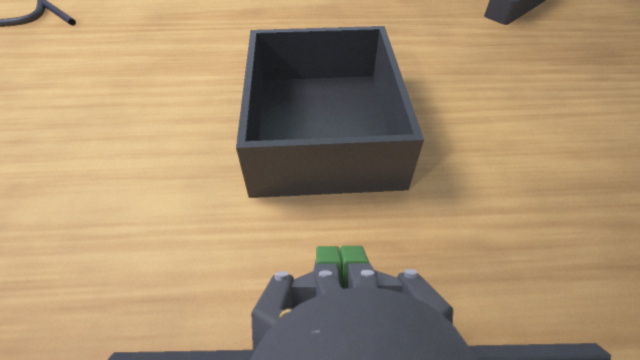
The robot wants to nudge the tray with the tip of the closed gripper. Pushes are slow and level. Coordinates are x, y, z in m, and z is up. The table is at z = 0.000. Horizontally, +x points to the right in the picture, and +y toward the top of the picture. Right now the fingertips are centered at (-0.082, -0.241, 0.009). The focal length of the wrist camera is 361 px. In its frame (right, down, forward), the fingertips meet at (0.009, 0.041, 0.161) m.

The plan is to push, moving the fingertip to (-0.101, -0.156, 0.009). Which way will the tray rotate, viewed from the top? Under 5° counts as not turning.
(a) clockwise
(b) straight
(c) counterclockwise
a

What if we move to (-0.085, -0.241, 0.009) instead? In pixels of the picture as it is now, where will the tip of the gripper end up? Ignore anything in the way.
(333, 271)

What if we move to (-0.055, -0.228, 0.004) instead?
(395, 250)

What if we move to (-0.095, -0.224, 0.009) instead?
(310, 238)

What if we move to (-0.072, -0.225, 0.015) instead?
(360, 233)
